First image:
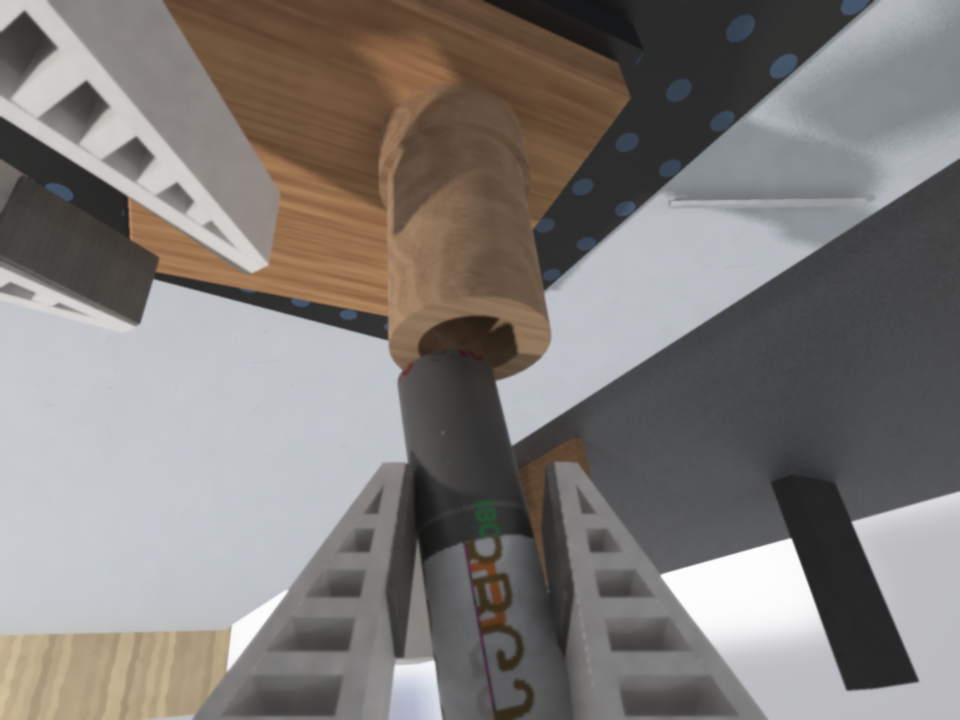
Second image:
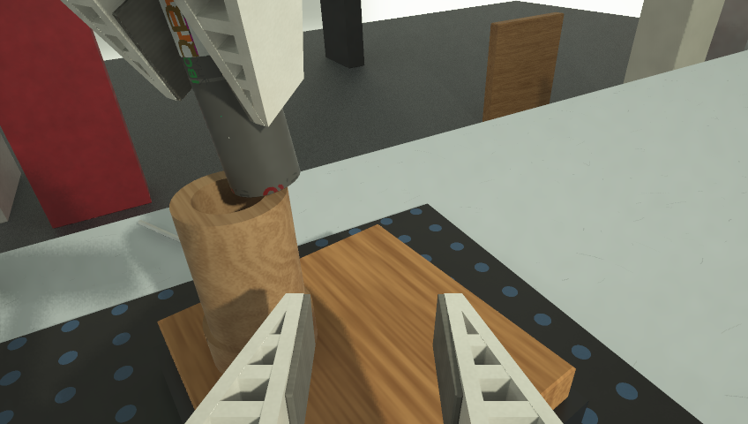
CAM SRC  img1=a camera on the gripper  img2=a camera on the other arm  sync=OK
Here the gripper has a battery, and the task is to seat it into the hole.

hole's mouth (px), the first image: (470, 346)
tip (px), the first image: (445, 376)
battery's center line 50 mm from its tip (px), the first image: (491, 620)
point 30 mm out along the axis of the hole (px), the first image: (484, 487)
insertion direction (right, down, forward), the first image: [-0.09, -0.85, 0.51]
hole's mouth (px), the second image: (229, 194)
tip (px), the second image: (266, 180)
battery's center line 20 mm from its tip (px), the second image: (245, 116)
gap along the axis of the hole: 0.001 m
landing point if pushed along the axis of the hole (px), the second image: (267, 183)
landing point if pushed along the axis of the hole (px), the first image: (444, 371)
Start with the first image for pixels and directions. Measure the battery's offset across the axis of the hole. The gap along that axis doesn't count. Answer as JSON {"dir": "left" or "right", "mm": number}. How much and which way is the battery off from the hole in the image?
{"dir": "left", "mm": 6}
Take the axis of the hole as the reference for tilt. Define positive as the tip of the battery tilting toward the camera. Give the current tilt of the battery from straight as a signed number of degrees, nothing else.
-3
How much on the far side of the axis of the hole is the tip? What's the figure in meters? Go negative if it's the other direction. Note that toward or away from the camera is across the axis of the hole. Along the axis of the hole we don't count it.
0.010
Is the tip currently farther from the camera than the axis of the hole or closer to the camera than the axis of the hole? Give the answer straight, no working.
farther
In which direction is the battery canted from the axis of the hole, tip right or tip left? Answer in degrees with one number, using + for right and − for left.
-6
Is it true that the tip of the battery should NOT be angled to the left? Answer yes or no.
yes
